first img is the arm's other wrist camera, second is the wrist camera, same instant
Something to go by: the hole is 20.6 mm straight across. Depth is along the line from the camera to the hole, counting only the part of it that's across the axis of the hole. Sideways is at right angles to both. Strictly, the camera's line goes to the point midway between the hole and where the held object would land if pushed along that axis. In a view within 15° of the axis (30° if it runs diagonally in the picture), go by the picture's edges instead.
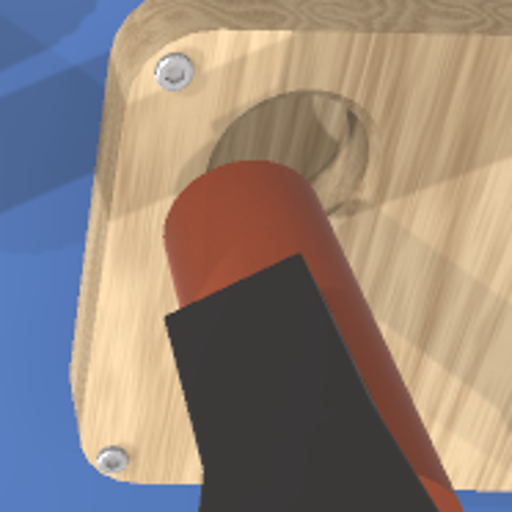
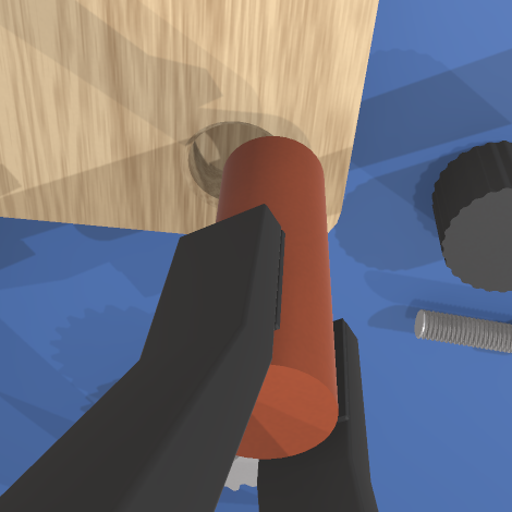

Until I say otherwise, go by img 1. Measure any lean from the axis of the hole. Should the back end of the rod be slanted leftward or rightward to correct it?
It should be slanted rightward.
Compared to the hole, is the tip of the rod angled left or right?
Right.
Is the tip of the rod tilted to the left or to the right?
The tip is tilted to the right.
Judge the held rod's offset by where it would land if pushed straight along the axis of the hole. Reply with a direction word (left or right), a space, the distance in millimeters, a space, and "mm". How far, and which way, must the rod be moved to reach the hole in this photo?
right 9 mm
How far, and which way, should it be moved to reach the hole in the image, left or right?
9 mm right
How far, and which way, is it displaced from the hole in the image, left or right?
9 mm left
